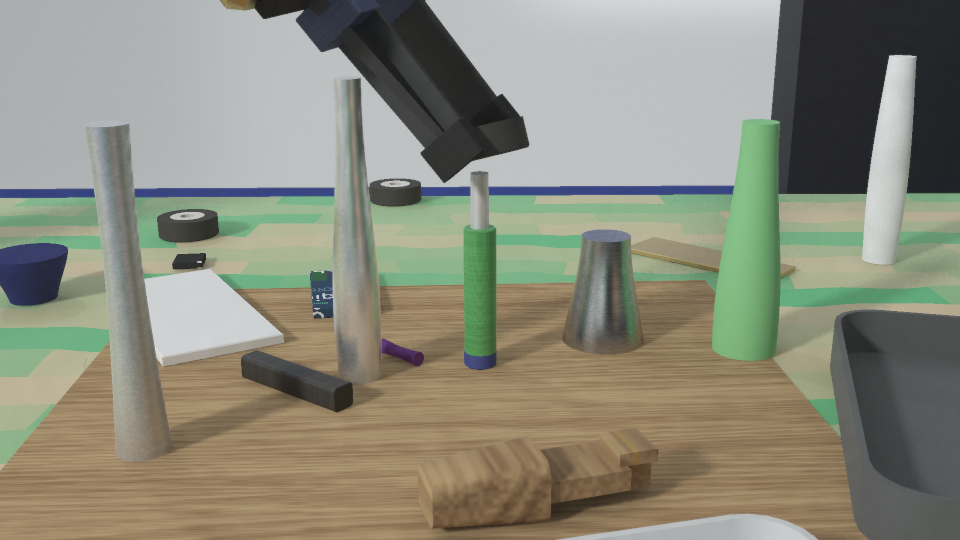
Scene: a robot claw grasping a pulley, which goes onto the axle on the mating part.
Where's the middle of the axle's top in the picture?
(479, 173)

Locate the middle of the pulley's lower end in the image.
(485, 157)

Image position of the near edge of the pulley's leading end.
(483, 158)

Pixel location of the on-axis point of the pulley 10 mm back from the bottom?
(479, 134)

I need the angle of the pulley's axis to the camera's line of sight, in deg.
89.4 deg

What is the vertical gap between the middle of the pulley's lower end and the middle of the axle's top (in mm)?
7 mm

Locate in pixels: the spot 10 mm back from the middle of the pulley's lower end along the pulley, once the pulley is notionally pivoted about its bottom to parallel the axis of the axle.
(485, 134)

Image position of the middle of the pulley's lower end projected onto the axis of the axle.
(479, 157)

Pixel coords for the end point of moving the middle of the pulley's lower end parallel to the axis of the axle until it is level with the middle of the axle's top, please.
(485, 173)

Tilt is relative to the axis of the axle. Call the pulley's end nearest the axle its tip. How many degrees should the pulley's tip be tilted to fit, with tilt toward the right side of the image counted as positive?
-13.3°

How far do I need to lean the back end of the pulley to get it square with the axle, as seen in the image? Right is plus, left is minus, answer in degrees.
13.3°

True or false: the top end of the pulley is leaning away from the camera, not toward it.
True

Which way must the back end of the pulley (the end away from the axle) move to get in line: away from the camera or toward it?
Toward it

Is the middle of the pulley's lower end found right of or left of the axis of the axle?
right

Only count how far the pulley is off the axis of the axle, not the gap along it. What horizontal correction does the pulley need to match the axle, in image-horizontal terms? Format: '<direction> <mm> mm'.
left 3 mm

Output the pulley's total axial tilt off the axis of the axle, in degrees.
16.7 deg
